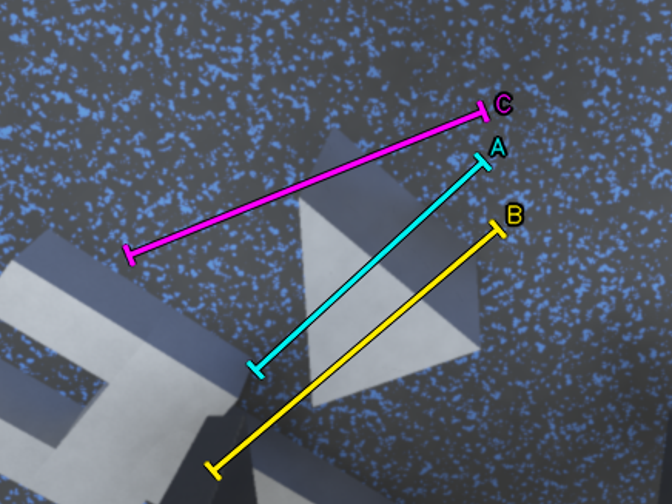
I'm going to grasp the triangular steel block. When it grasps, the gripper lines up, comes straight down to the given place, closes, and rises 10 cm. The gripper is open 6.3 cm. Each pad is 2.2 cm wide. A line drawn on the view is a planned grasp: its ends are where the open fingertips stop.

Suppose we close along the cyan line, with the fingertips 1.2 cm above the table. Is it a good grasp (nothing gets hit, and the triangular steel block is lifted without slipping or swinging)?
Yes
